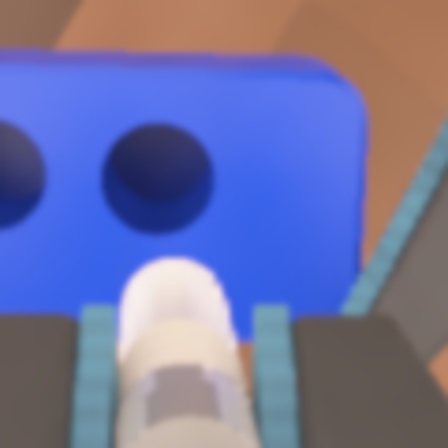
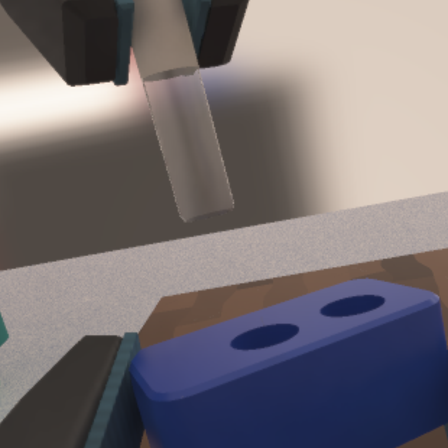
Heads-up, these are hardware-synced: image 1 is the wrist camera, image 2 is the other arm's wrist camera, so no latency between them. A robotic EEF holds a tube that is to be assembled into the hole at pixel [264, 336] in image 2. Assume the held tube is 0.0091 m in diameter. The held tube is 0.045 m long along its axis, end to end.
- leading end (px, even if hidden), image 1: (173,307)
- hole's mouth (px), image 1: (157,179)
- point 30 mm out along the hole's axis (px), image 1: (151,236)
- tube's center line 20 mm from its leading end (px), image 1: (179,370)
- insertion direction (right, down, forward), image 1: [0.02, -0.17, 0.99]
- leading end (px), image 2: (208,215)
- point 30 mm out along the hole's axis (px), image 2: (221,151)
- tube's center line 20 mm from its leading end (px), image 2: (175,92)
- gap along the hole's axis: 20.4 mm
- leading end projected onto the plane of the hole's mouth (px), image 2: (236,330)
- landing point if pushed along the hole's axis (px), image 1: (174,259)
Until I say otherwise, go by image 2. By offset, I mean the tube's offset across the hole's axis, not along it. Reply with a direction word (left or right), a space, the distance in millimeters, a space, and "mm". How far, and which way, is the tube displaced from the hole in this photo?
left 4.3 mm
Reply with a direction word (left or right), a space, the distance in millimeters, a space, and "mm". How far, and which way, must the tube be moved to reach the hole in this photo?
right 4.3 mm
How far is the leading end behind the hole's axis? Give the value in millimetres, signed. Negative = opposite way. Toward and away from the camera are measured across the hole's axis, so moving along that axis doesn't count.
+7.2
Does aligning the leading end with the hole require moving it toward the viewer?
yes
